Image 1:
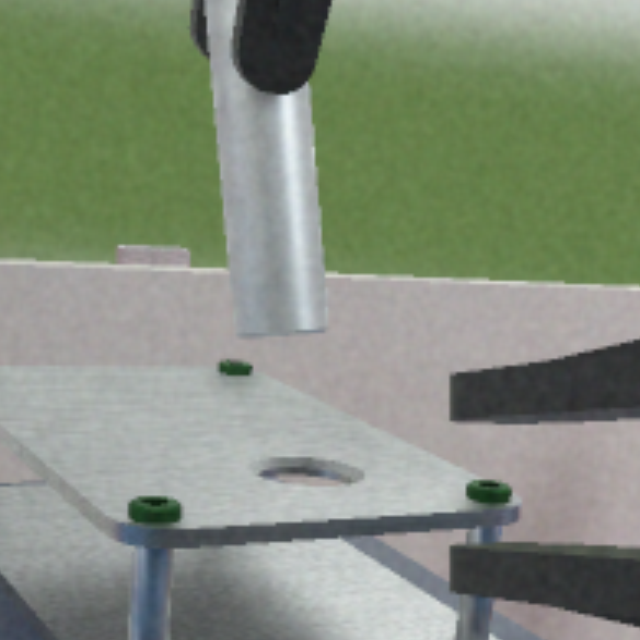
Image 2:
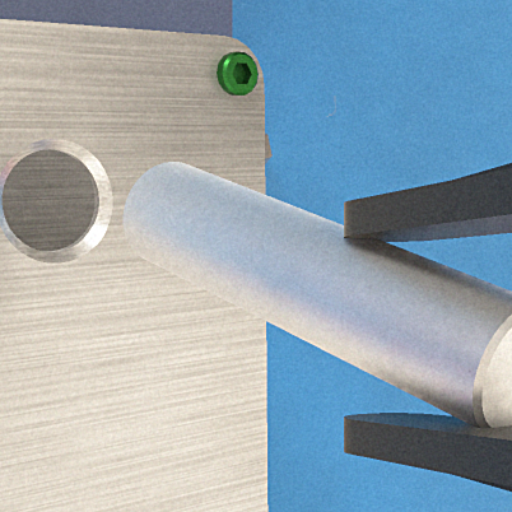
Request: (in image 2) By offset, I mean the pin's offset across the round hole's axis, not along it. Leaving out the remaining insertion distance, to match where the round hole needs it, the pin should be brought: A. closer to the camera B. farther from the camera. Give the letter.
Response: A
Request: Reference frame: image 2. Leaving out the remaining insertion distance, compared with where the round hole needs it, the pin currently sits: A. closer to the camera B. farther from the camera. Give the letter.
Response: B
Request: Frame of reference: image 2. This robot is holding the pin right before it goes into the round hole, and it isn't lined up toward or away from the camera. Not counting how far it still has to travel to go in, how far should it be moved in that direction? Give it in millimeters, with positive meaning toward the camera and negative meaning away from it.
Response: +5.3 mm
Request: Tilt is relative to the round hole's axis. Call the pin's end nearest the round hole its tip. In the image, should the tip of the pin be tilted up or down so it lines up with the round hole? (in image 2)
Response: down
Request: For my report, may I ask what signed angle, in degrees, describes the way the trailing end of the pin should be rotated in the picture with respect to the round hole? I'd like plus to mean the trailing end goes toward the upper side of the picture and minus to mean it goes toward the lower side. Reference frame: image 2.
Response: +10.3°
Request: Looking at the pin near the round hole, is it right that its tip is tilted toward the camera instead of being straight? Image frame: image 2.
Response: Yes
